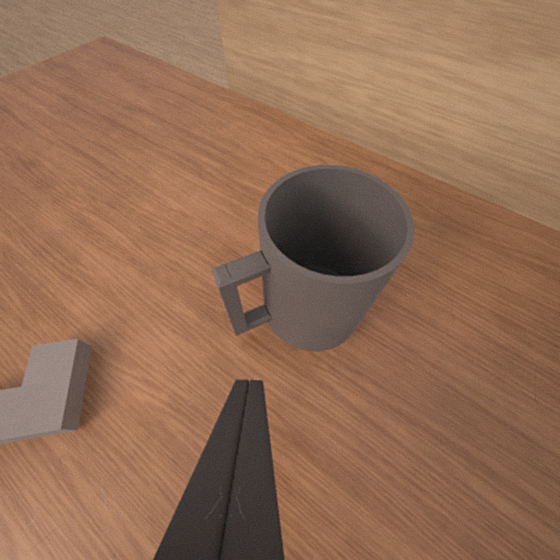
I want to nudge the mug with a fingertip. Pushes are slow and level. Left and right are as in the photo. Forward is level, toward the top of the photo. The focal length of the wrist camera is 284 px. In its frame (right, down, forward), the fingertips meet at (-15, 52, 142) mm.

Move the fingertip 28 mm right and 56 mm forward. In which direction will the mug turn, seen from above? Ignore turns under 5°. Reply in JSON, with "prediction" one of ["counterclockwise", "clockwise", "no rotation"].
{"prediction": "no rotation"}

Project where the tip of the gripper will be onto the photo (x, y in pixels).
(301, 287)
